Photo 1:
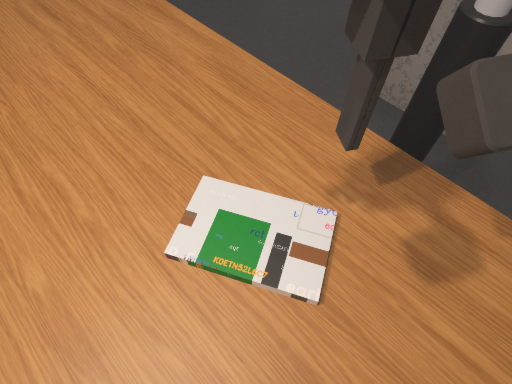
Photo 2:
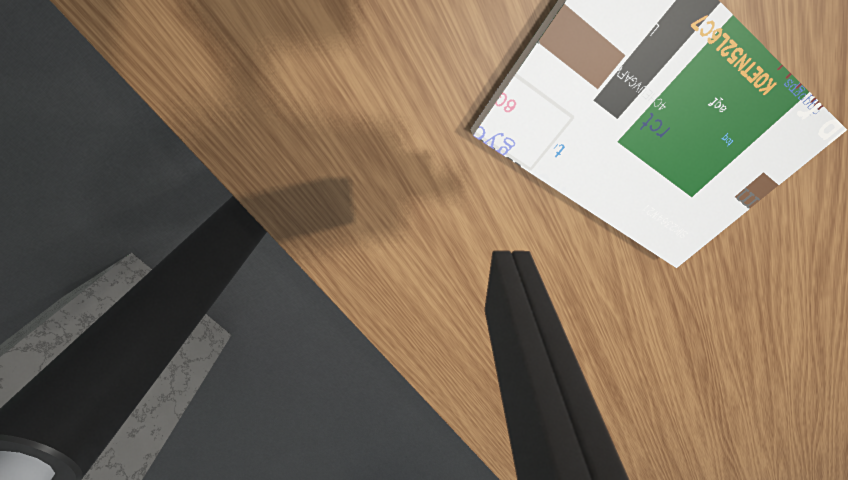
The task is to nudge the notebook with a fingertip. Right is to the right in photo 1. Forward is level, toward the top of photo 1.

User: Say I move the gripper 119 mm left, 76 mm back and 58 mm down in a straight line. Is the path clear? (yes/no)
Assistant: yes
